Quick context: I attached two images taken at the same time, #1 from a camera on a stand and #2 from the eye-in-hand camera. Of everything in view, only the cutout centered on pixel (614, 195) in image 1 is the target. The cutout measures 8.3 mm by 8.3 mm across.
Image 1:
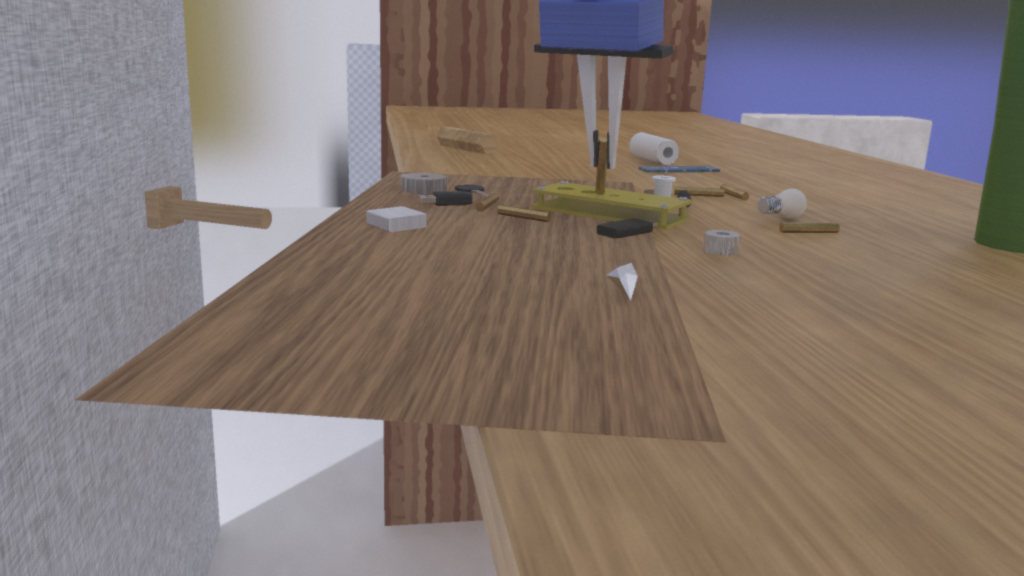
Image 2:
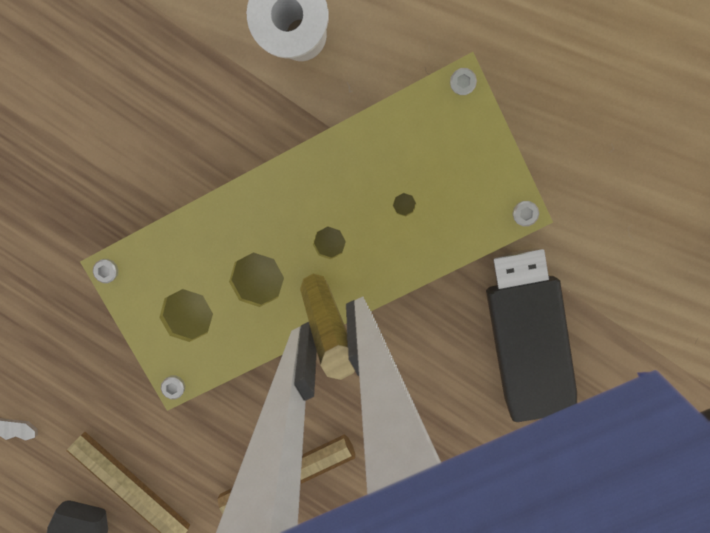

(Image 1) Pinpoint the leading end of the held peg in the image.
[599, 193]
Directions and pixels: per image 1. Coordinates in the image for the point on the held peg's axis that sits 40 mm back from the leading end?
[603, 145]
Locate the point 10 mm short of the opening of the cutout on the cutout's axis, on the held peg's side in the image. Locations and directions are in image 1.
[615, 183]
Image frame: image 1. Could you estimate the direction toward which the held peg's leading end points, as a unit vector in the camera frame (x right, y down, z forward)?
[-0.02, 0.85, 0.52]
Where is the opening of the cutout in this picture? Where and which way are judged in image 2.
[329, 242]
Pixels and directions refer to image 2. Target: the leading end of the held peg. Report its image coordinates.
[314, 287]
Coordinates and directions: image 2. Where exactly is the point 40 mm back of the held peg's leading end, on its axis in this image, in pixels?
[336, 352]
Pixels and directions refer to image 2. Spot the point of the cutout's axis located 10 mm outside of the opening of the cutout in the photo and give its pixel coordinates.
[326, 248]
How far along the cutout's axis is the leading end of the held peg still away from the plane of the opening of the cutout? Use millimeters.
2 mm
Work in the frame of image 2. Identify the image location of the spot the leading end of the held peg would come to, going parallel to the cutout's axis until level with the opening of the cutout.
[315, 285]
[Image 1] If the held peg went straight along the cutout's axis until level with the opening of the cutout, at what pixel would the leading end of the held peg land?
[599, 195]
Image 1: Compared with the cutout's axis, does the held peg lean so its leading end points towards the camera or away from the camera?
away
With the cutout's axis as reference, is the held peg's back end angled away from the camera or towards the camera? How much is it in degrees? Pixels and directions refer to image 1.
towards, 15 deg
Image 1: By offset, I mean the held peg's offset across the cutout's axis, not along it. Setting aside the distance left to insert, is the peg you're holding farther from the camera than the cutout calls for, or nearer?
Nearer
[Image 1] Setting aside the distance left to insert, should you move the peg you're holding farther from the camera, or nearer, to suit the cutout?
Farther
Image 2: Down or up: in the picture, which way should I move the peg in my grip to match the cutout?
up
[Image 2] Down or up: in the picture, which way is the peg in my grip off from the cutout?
down
